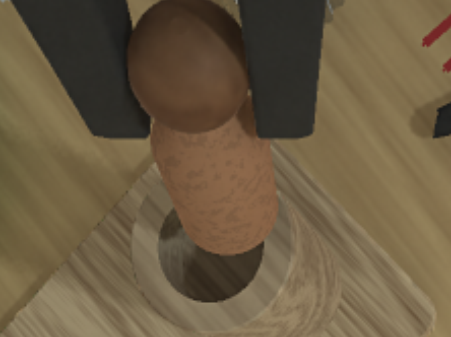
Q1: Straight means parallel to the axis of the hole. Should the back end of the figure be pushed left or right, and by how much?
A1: Left, 10°
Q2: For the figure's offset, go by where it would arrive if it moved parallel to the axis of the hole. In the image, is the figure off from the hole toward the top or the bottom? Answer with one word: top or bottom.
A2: top
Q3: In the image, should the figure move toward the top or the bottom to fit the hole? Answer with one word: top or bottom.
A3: bottom
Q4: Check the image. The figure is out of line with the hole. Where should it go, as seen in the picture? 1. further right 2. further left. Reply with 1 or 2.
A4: 2
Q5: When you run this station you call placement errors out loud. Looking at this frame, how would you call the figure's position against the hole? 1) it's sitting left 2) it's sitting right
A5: 2
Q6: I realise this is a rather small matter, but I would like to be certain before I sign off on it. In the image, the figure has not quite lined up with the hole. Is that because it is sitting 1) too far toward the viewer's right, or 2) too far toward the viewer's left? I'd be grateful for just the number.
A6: 1
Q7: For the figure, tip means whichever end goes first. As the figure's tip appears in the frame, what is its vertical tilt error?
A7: Tip tilted down
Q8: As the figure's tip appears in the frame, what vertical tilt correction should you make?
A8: Tip tilted up
